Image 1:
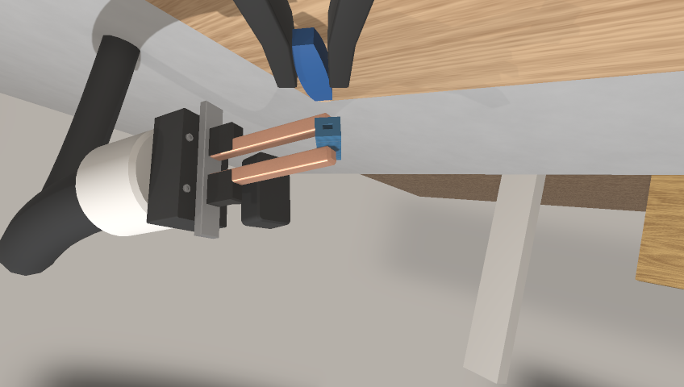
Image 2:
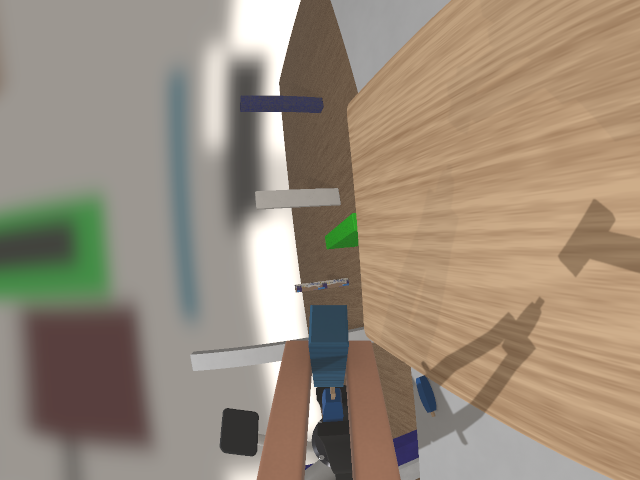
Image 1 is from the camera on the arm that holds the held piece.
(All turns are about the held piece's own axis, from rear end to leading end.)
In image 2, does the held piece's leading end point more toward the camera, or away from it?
Toward

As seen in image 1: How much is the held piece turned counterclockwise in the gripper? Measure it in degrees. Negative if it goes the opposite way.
0
